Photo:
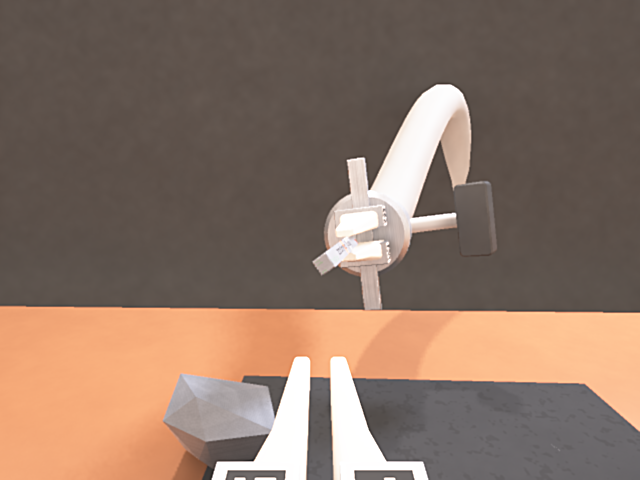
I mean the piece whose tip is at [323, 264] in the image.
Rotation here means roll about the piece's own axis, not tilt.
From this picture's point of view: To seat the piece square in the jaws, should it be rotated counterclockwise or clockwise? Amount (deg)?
clockwise, 29 deg
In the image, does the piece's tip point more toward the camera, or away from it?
toward
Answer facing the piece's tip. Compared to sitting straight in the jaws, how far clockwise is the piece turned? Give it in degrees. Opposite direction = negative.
-29
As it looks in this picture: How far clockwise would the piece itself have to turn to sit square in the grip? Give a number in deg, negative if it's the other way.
29
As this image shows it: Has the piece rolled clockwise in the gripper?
no
